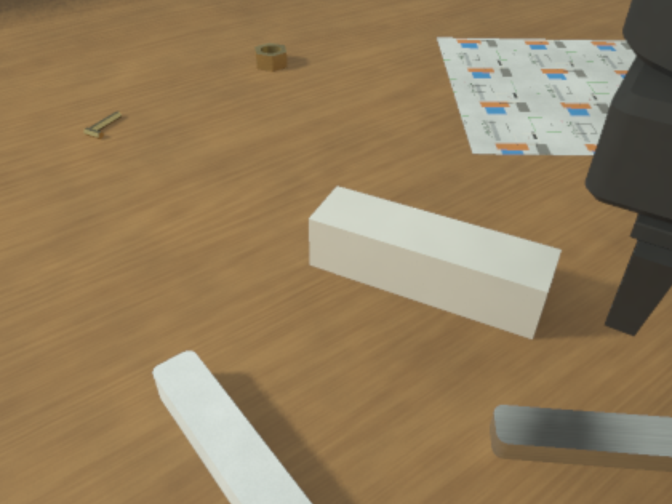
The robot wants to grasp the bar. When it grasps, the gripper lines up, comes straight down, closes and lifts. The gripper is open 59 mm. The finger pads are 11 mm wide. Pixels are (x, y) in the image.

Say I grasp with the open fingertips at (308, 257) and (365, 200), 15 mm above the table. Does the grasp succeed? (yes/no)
yes
